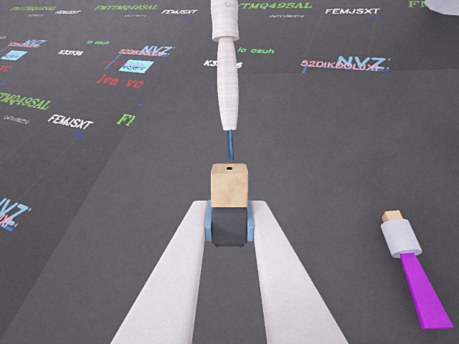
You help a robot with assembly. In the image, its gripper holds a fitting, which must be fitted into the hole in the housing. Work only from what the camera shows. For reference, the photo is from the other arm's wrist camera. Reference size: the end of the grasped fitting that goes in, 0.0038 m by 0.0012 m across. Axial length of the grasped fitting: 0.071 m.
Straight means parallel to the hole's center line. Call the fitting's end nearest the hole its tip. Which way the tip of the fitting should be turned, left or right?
It should be turned to the left.
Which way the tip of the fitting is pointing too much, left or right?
It points too much to the right.
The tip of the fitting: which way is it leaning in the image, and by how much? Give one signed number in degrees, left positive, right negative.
-3°
